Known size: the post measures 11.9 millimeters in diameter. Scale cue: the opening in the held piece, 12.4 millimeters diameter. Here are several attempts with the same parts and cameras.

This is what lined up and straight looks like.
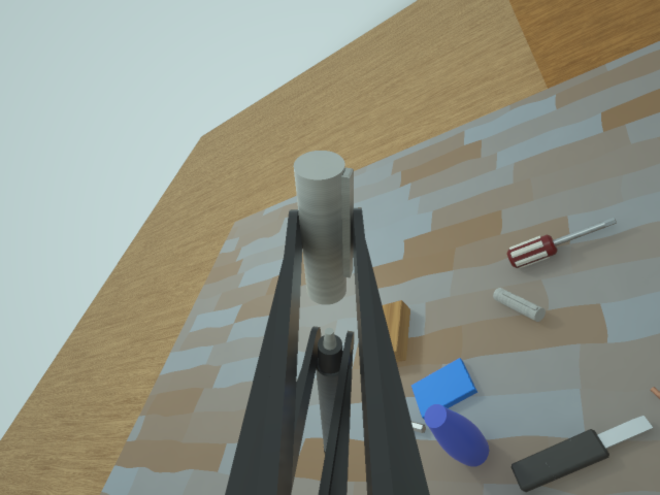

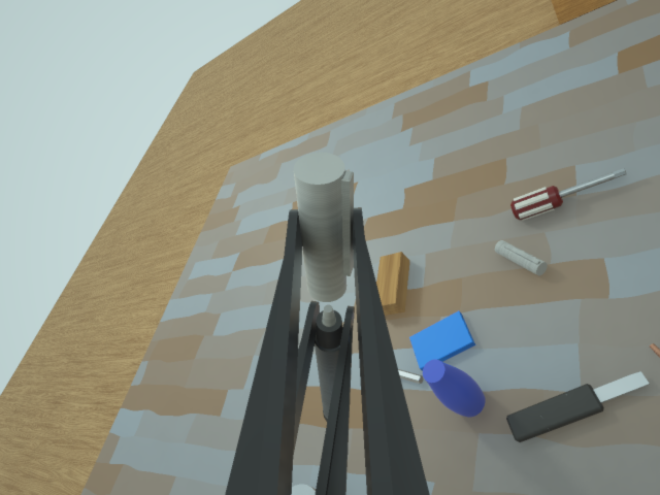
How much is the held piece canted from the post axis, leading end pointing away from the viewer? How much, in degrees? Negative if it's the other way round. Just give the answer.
-4

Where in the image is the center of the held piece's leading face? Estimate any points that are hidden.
x=327, y=286

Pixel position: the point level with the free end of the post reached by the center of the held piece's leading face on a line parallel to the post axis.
x=328, y=303

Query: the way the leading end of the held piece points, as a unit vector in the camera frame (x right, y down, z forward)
[0.04, 0.67, 0.74]

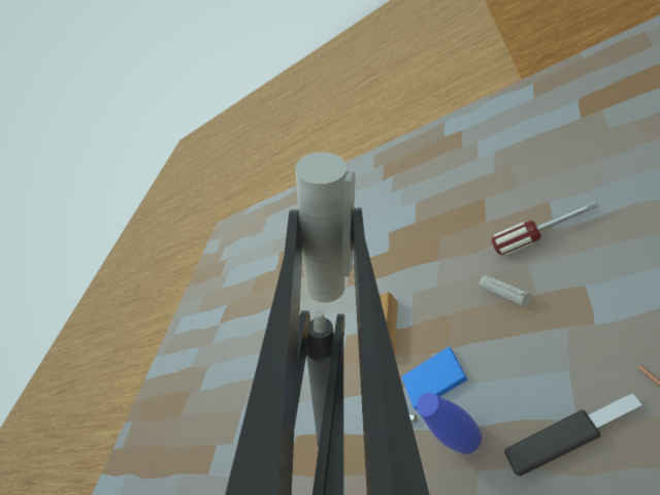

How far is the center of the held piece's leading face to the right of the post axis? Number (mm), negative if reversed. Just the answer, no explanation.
3

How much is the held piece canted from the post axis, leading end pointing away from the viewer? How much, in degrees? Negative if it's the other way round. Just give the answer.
3

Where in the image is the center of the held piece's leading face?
x=325, y=287

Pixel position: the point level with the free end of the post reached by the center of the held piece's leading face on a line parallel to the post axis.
x=327, y=313

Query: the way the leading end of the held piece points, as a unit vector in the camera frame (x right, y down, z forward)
[0.01, 0.68, 0.73]

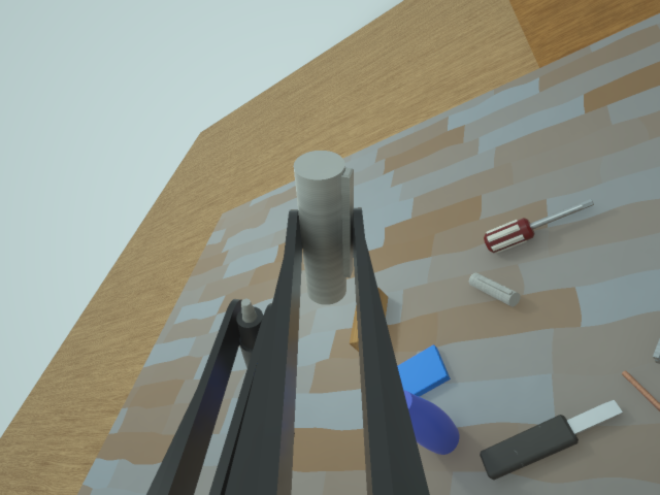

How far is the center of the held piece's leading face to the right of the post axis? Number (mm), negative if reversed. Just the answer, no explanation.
31

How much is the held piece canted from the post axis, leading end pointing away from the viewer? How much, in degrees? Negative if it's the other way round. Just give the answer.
0

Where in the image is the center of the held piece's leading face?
x=326, y=289

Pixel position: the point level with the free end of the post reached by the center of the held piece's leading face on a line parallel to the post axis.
x=327, y=301

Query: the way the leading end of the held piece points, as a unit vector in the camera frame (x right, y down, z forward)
[0.03, 0.71, 0.70]

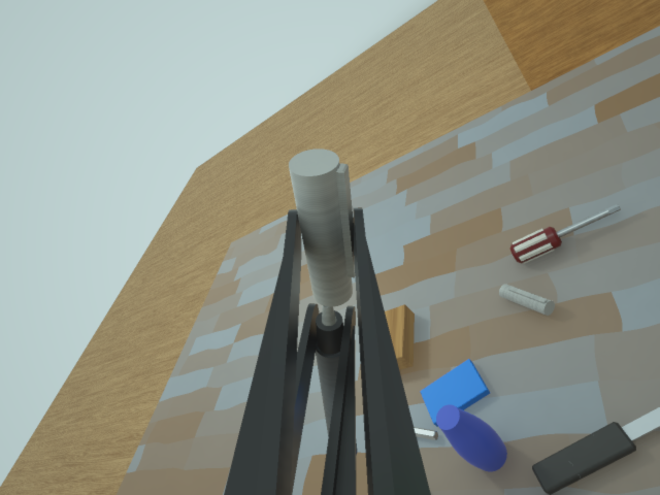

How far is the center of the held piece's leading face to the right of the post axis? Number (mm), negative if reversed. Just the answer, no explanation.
3

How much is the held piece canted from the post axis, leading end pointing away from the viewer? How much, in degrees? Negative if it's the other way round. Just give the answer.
0

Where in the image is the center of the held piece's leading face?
x=332, y=292

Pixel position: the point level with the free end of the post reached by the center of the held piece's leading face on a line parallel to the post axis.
x=333, y=301

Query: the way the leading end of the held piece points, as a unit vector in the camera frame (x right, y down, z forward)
[0.10, 0.74, 0.66]

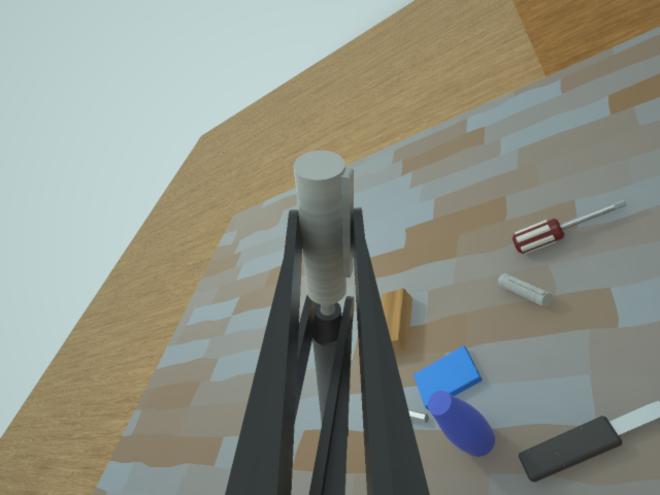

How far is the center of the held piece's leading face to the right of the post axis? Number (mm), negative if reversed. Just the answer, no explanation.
0

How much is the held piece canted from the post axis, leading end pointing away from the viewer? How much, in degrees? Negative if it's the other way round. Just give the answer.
0

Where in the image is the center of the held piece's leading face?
x=326, y=289

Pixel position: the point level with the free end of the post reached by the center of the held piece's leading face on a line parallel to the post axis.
x=327, y=294

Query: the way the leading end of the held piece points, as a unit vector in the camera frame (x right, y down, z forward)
[0.03, 0.71, 0.70]

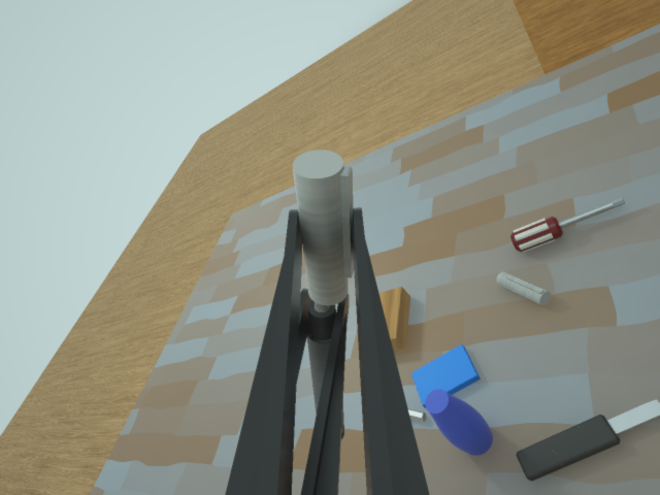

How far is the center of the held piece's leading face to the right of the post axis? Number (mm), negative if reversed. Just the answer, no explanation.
3

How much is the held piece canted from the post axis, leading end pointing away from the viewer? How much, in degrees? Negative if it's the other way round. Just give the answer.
-1

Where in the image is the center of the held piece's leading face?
x=328, y=290

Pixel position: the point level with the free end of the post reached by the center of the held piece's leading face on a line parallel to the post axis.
x=328, y=291

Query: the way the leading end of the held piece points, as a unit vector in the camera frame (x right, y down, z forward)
[0.05, 0.72, 0.69]

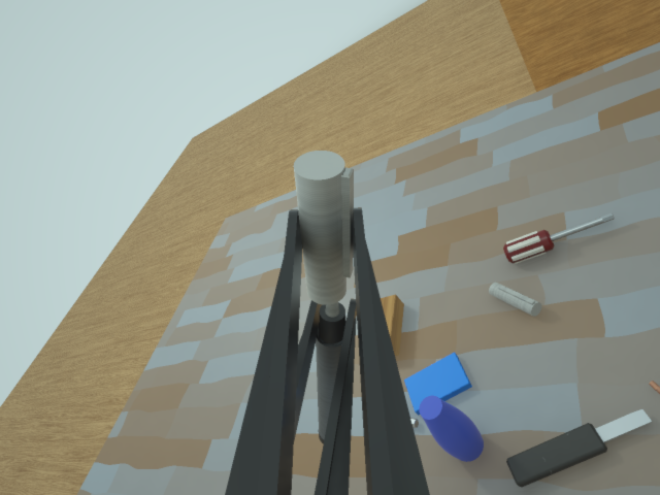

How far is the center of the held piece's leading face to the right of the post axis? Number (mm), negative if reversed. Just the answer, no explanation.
-2

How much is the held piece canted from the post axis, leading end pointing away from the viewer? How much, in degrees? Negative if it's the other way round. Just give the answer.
1

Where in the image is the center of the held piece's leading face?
x=326, y=289

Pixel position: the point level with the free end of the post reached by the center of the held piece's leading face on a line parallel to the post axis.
x=326, y=302

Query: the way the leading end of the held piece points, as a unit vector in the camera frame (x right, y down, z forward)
[0.03, 0.71, 0.70]
